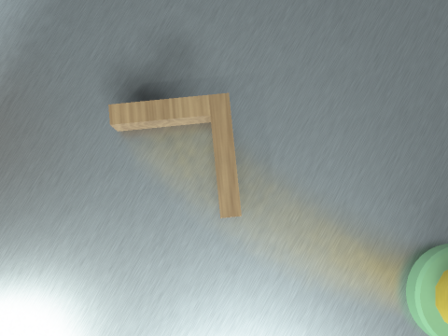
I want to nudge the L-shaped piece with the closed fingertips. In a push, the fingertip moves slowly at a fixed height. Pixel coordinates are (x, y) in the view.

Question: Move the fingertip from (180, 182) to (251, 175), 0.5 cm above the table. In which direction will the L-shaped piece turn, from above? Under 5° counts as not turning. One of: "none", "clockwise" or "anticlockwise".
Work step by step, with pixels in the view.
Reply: In the view, it goes mostly right.
The center of mass is at (196, 137).
The push's line passes below the center of mass.
Pushing right, below the center of mass, turns it counterclockwise.
Answer: anticlockwise
